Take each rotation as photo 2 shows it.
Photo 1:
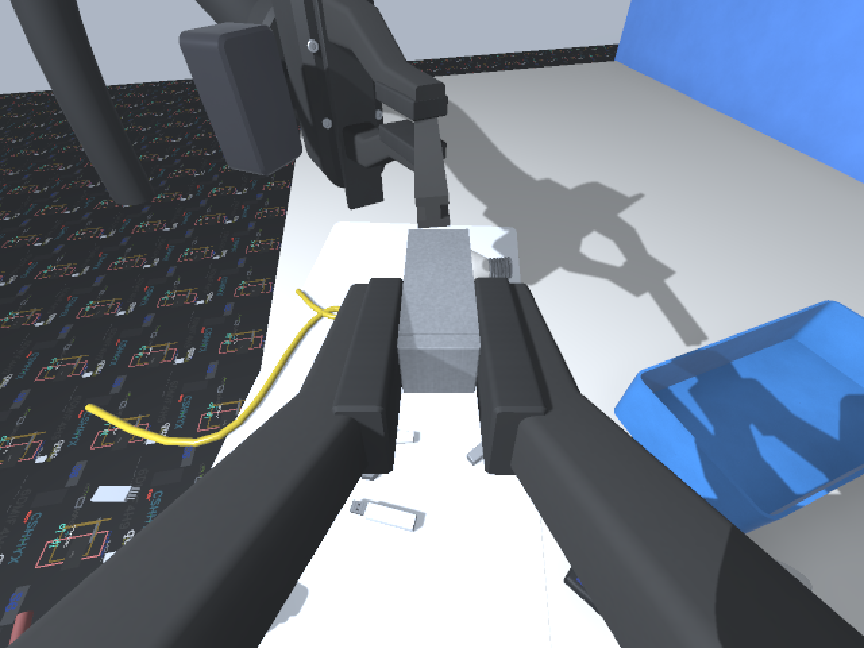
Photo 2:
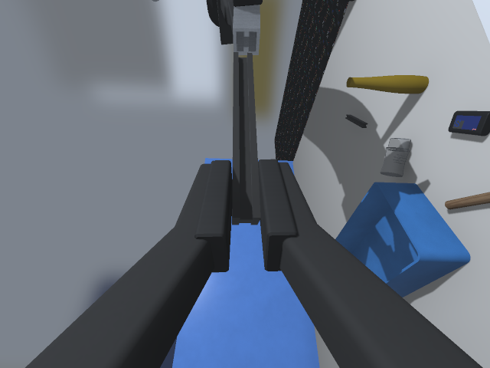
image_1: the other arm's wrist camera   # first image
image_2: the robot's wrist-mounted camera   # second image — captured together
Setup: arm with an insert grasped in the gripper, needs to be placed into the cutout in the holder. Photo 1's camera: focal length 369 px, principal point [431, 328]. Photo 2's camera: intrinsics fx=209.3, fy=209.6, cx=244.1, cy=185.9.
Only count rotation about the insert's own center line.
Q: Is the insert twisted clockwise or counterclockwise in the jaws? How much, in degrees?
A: 4 degrees clockwise
